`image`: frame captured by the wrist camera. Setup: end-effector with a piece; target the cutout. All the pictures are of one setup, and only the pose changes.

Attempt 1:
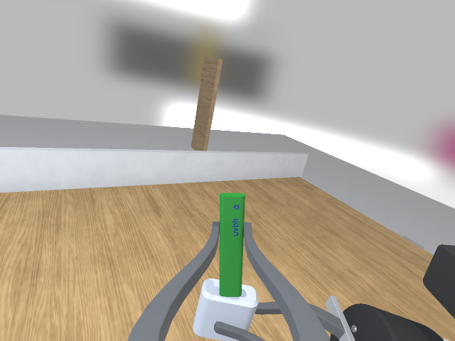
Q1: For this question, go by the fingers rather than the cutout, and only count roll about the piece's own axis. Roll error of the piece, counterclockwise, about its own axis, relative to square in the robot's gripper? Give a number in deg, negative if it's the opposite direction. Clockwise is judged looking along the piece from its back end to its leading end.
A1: 0
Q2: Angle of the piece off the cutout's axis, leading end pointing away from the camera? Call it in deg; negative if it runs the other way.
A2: -1
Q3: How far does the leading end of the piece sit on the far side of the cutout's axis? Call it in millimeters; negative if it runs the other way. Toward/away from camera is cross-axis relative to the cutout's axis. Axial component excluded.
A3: -5.5
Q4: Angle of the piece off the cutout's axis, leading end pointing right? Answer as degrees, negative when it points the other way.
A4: 12
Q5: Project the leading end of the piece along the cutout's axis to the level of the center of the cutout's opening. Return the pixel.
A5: (229,295)
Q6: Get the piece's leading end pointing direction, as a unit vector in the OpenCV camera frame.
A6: [-0.01, 0.96, 0.29]

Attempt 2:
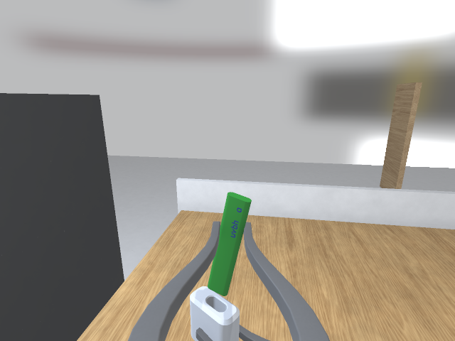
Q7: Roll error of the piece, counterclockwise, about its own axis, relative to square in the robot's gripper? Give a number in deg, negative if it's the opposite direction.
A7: -23
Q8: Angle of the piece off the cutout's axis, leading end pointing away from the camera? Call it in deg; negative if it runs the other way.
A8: 4
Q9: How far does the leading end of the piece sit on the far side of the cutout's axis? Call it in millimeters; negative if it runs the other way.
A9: -3.6
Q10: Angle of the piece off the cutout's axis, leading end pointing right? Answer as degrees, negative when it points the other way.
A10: -10
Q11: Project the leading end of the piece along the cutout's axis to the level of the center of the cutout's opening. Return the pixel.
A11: (217,307)
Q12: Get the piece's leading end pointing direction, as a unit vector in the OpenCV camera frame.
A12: [-0.19, 0.92, 0.34]

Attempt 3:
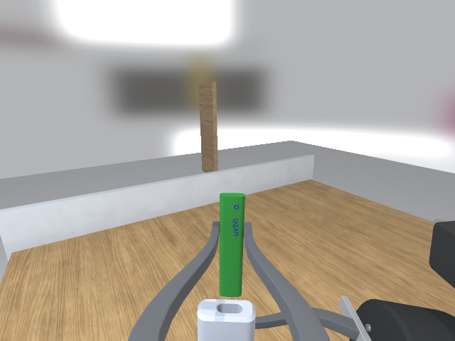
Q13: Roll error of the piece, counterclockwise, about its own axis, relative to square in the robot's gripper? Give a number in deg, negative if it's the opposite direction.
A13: 0
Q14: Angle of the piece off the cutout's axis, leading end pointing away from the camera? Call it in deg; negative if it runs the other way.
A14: 0
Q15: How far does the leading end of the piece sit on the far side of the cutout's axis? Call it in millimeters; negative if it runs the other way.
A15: 0.0
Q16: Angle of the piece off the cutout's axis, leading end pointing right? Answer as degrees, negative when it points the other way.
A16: 0
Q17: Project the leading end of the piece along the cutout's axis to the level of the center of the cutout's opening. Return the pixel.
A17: (230,307)
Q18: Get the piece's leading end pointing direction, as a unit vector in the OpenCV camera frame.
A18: [-0.01, 0.96, 0.29]

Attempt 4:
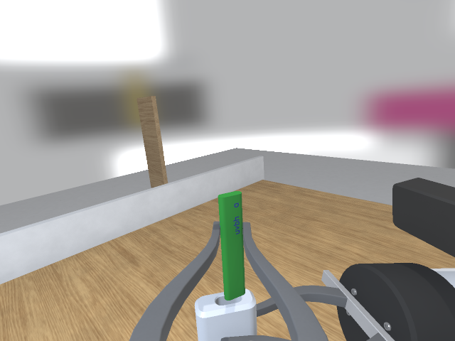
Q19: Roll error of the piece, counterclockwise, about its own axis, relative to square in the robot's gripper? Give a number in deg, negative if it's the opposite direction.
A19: 28
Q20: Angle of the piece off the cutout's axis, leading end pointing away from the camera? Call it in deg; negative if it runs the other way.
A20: 1
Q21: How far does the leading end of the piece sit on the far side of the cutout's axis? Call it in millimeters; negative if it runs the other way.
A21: 2.9
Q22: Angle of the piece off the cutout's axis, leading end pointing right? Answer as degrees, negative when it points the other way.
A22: 0
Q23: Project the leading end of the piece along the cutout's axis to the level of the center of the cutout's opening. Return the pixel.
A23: (234,295)
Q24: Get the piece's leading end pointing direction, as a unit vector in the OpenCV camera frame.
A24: [0.05, 0.96, 0.27]

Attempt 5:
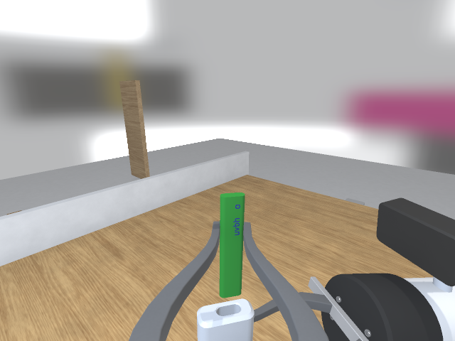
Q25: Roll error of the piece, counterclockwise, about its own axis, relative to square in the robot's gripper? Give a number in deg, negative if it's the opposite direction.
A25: 15
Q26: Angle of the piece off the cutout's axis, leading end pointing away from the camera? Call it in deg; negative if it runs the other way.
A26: 0
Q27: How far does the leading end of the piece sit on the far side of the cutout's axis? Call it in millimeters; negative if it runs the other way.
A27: -3.1
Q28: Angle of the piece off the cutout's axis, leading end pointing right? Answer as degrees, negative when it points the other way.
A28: 0
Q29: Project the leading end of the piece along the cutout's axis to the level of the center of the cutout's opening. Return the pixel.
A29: (230,312)
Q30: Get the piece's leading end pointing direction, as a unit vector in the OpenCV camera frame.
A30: [-0.01, 0.96, 0.29]

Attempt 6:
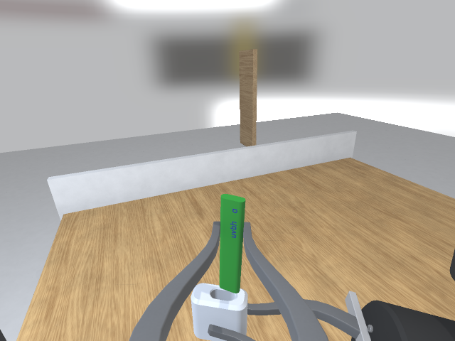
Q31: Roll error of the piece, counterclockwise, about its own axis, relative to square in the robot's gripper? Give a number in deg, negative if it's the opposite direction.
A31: -21
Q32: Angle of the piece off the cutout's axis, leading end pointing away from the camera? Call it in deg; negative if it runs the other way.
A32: 0
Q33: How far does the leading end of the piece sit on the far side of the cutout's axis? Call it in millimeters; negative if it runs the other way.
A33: -0.1
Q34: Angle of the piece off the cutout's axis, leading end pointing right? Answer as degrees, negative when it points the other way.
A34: -2
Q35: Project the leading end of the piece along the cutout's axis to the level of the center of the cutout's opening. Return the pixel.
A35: (229,294)
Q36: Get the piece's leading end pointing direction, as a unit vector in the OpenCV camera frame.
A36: [-0.03, 0.91, 0.40]

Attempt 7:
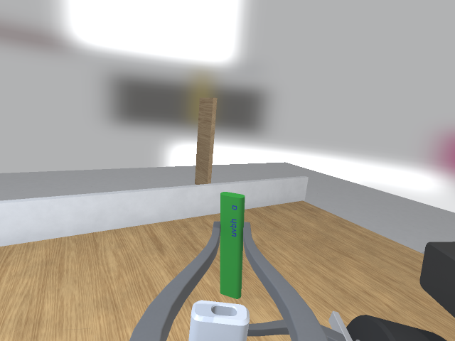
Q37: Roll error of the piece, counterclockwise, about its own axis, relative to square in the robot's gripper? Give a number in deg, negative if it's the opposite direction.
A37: -21
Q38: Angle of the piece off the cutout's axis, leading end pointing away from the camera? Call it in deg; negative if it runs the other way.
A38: 4
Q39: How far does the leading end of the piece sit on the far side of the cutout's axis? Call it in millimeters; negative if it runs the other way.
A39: -0.1
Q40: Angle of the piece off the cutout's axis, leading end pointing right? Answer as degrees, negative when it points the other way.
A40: 5
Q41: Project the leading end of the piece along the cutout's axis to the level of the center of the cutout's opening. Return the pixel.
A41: (228,310)
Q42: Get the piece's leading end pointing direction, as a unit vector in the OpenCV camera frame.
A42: [-0.01, 0.96, 0.29]

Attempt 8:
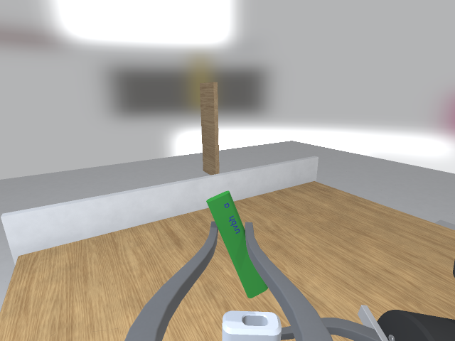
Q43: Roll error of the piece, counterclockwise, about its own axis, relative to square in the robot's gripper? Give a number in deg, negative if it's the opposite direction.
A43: 16
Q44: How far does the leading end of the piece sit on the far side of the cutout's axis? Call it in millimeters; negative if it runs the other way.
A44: 1.7
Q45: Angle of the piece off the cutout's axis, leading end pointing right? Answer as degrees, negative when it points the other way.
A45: 22
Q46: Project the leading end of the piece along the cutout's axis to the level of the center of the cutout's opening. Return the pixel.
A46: (256,317)
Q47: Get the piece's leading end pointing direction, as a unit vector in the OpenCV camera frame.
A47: [0.36, 0.90, 0.24]
